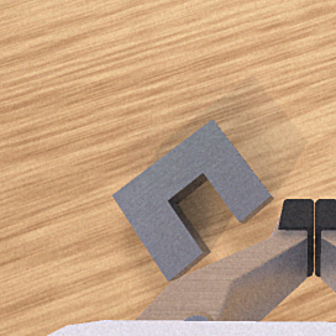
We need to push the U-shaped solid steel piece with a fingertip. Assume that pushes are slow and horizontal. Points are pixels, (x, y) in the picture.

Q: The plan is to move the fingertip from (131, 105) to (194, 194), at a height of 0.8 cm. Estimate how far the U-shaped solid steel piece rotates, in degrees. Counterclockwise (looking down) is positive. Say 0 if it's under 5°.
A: 0
